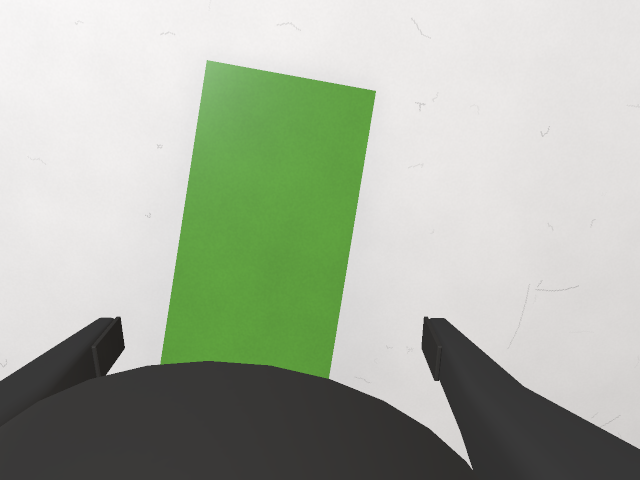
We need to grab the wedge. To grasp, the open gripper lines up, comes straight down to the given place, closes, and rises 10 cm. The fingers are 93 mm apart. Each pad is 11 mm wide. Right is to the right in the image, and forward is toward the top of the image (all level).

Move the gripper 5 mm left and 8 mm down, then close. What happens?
It's held firmly, and lifts cleanly.
